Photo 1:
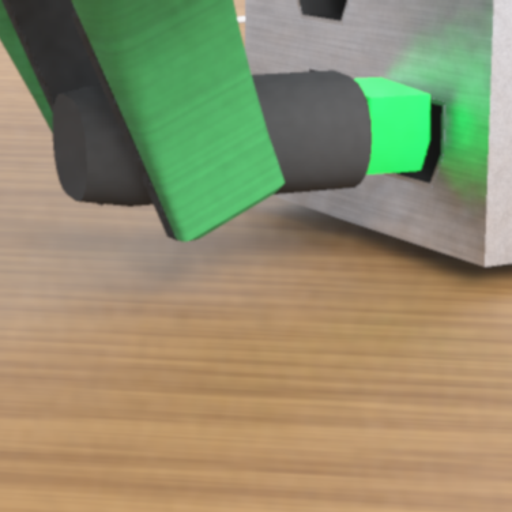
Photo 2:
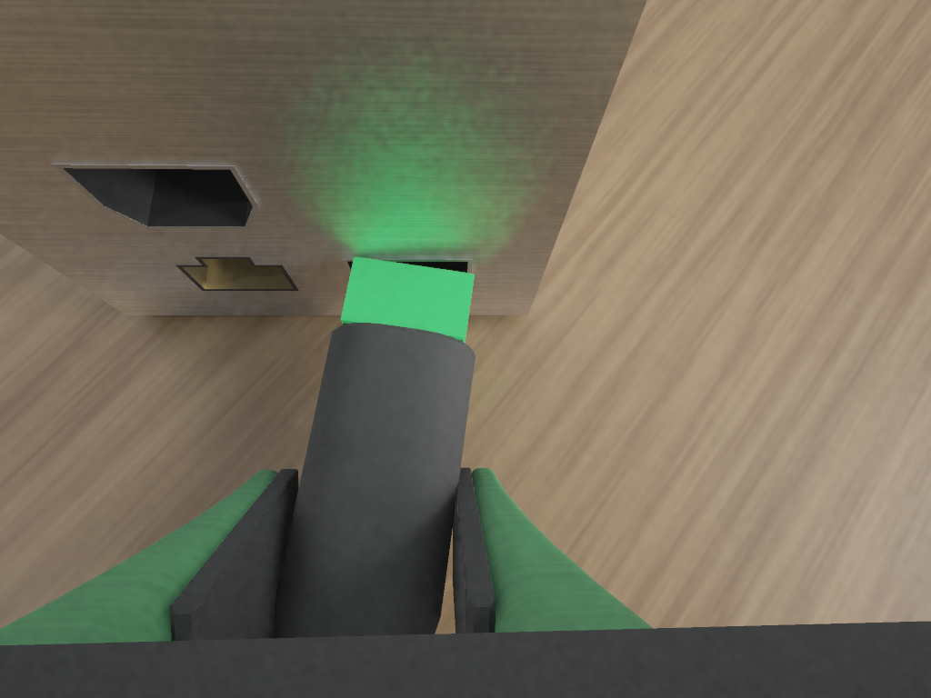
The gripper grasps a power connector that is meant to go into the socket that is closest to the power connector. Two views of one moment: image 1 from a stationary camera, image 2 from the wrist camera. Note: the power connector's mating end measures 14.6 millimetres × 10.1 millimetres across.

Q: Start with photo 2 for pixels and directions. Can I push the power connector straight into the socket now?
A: Not yet. Swing the power connector's back end 8° right, pivoting on its tip. Move the power connector 0.0007 m left and 0.0020 m away from the camera. Then push it straight in.
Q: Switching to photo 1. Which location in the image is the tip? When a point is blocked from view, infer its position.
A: x=405, y=124
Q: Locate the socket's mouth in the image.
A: x=408, y=138
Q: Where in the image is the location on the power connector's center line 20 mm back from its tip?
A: x=260, y=134
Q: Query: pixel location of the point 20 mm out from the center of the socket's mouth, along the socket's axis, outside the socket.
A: x=275, y=148
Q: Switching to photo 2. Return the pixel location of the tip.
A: x=415, y=280
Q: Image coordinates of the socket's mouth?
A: x=410, y=278
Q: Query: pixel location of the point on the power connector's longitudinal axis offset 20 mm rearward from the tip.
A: x=389, y=435
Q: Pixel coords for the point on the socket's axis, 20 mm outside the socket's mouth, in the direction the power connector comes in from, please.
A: x=407, y=429
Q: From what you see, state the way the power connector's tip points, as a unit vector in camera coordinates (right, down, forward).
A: [0.13, -0.95, 0.29]
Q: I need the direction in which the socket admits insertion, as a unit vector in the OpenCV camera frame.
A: [-0.01, -0.95, 0.31]
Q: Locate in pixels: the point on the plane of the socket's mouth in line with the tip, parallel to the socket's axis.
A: x=416, y=272
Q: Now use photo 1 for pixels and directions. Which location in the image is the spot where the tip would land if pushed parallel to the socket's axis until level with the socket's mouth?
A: x=412, y=123
